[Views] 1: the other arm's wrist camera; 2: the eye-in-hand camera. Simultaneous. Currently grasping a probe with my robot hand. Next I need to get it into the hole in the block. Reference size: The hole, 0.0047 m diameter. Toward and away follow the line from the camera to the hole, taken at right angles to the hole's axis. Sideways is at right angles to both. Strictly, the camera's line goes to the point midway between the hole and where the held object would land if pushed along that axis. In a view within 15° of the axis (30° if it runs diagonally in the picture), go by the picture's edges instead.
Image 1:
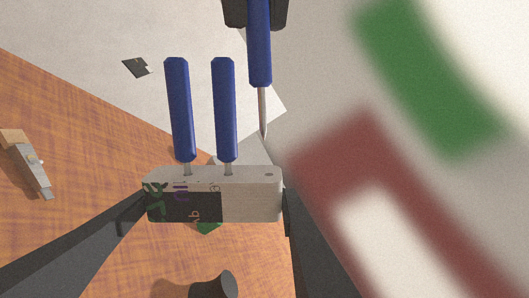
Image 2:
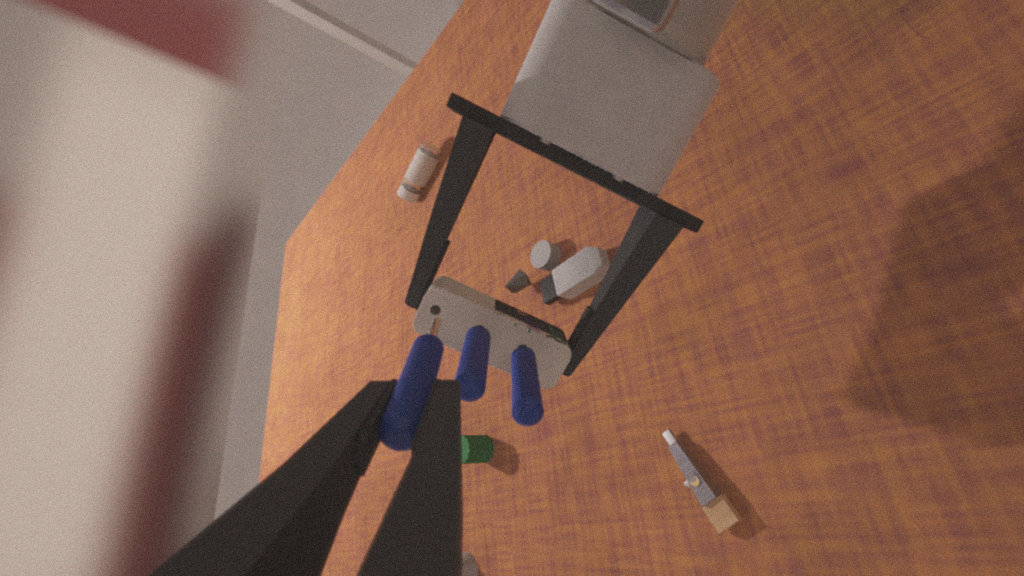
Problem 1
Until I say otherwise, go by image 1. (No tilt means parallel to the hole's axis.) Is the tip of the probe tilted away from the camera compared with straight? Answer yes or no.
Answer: no
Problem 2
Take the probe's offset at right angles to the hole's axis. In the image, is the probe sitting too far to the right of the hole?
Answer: No
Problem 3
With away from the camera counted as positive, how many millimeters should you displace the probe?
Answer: 5 mm
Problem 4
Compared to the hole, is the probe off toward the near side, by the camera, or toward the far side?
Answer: Toward the near side, 5 mm.
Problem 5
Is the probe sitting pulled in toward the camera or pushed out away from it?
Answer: Pulled in toward the camera, 5 mm.
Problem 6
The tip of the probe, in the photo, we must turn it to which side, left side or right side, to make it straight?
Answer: left
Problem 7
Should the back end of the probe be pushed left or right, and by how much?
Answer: Right, 3°
